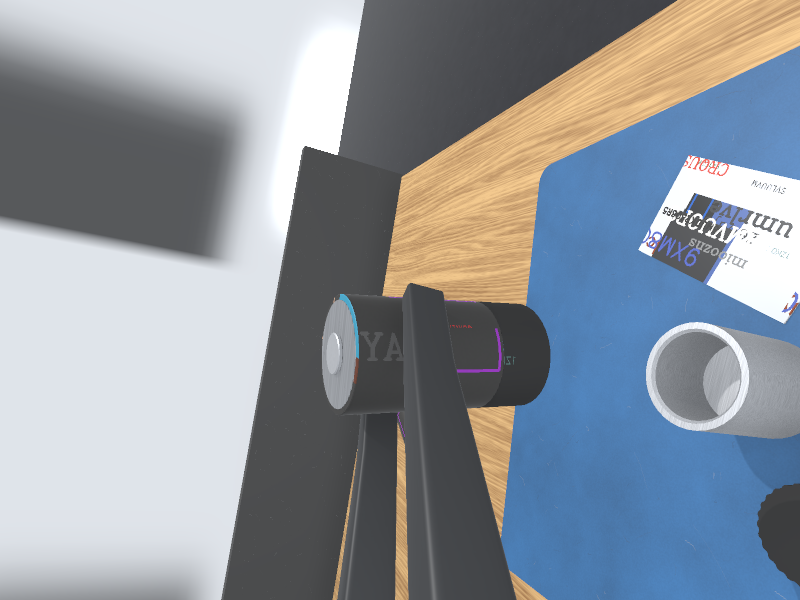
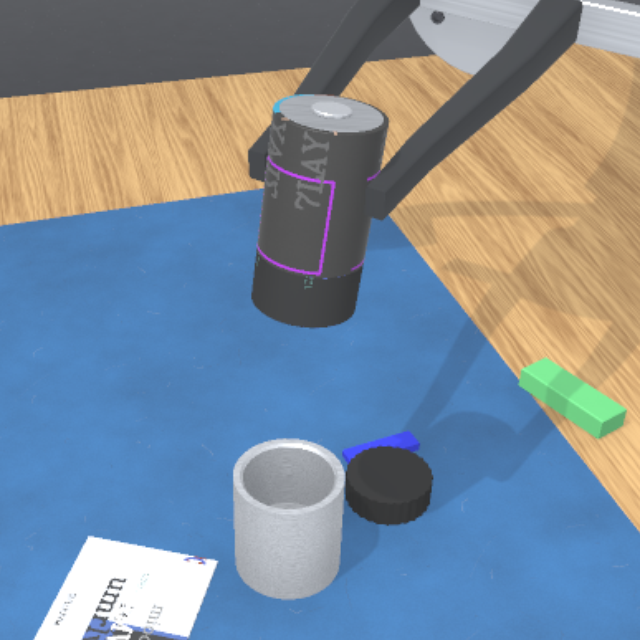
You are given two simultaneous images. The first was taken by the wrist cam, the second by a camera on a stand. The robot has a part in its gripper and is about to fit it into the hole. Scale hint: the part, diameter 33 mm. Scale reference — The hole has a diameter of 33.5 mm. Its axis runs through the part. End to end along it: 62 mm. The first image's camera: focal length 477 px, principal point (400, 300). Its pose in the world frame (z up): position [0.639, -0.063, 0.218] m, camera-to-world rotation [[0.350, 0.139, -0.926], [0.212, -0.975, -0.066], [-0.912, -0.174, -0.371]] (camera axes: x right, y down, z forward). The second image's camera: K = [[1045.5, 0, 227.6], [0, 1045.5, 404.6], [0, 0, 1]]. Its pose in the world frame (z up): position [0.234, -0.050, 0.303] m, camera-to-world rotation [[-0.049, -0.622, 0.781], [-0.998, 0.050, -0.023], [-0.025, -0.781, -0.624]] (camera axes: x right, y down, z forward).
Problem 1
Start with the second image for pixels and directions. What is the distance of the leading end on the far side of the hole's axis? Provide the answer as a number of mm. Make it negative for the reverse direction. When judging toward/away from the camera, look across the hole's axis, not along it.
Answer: -4

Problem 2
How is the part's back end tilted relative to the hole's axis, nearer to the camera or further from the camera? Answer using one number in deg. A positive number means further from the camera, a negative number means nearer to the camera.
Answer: 4

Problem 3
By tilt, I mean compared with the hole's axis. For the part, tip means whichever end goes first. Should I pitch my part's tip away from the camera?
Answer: Yes.
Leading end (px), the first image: (515, 353)
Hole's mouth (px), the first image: (692, 375)
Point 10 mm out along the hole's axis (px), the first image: (673, 372)
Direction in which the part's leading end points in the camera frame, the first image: [0.91, 0.05, 0.42]
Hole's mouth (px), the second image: (288, 474)
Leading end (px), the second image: (303, 302)
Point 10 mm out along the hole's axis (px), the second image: (289, 454)
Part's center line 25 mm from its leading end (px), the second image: (314, 229)
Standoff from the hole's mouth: 77 mm
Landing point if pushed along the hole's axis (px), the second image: (298, 482)
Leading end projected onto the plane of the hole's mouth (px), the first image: (679, 380)

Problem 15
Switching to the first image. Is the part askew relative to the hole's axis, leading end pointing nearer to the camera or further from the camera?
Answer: Further

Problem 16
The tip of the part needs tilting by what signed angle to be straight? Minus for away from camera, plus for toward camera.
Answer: +3°
